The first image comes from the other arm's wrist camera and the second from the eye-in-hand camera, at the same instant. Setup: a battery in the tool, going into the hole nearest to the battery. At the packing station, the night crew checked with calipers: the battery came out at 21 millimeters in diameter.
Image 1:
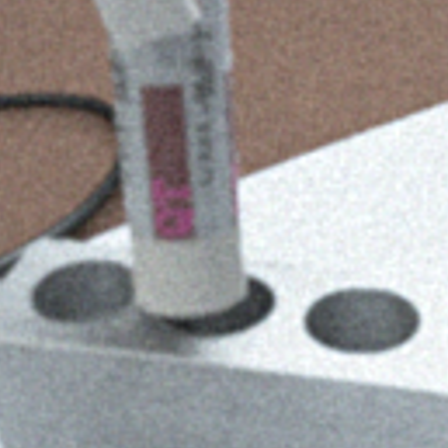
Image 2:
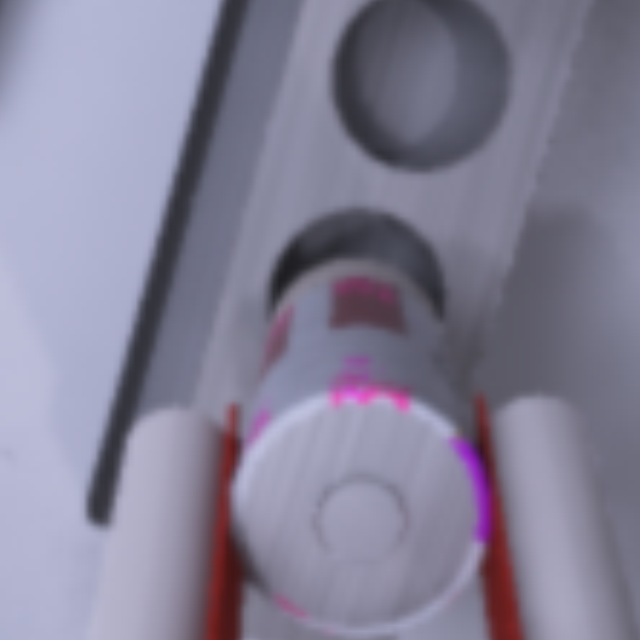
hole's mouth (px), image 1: (218, 303)
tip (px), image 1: (191, 294)
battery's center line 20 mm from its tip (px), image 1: (182, 194)
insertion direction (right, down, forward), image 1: [0.04, 0.71, 0.71]
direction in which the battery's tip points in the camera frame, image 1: [0.05, 0.83, 0.56]
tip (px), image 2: (354, 343)
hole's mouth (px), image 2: (357, 299)
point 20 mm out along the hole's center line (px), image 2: (393, 330)
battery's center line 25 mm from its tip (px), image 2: (356, 389)
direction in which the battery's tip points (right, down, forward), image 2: [-0.01, -0.23, 0.97]
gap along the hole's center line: 2.0 mm
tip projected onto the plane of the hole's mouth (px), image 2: (351, 340)
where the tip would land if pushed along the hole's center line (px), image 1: (192, 303)
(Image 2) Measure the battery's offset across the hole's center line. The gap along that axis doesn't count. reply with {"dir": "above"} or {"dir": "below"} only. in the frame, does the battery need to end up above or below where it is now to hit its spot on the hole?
{"dir": "above"}
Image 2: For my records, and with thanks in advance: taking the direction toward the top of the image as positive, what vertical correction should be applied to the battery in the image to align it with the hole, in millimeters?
+5.1 mm
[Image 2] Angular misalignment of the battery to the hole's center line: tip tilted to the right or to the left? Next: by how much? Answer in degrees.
11 degrees right
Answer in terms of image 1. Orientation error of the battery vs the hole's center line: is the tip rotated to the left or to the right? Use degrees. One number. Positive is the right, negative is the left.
-1
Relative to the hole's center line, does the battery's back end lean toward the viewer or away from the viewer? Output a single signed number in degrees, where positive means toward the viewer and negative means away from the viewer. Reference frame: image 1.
-11
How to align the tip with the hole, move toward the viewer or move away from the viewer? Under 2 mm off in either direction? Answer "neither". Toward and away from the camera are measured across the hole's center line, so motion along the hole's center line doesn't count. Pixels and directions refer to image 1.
neither
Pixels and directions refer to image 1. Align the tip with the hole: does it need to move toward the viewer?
yes
